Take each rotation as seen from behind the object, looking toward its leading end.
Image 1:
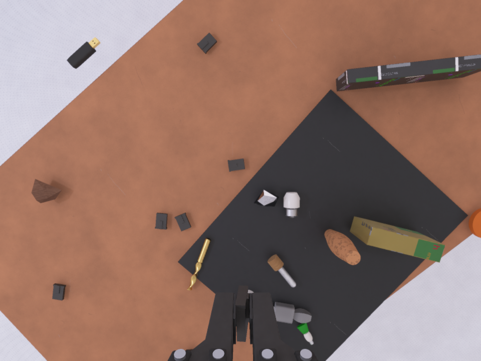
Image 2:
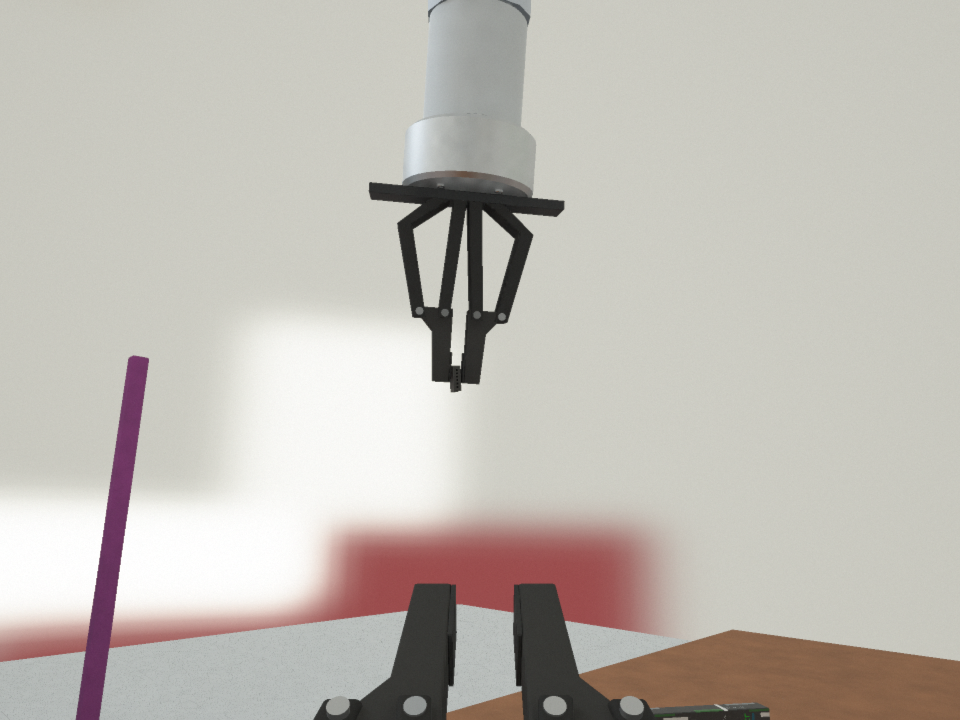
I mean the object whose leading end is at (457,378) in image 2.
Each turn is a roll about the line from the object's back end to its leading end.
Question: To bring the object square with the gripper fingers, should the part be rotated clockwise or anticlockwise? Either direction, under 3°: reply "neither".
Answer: Anticlockwise
